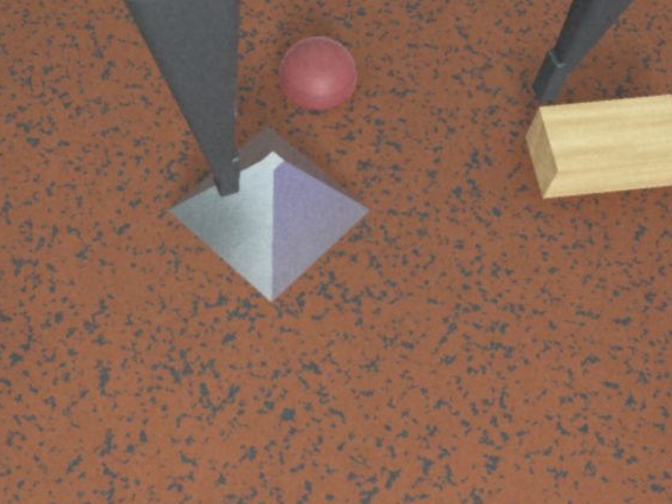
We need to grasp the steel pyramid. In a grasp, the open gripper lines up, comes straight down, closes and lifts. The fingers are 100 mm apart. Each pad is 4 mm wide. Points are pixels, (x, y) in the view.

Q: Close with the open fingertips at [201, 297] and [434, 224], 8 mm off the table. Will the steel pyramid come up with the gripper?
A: No
